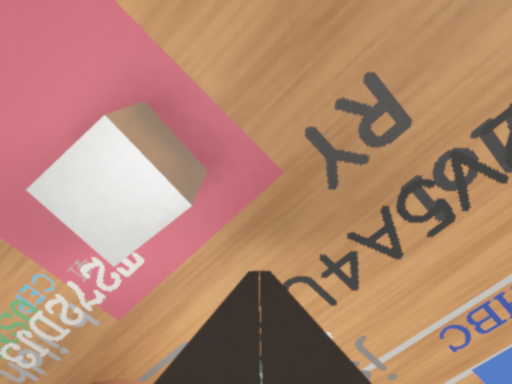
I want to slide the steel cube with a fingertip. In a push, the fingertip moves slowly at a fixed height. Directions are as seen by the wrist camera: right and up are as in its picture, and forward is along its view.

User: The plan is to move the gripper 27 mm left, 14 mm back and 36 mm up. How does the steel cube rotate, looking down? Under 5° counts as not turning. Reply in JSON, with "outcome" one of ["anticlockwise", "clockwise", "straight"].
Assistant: {"outcome": "anticlockwise"}
